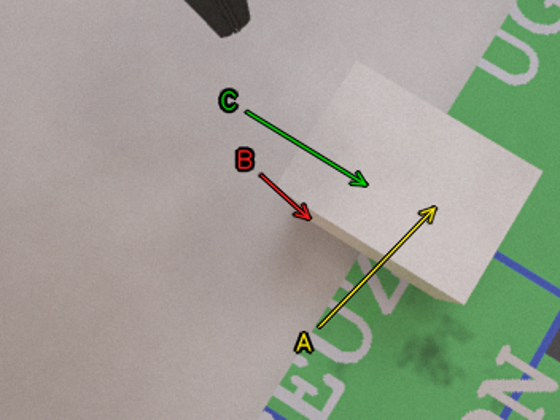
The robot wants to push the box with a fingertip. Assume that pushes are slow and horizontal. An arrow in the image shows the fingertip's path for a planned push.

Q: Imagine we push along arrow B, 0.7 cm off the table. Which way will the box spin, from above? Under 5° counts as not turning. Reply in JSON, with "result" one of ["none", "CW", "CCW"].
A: {"result": "CCW"}
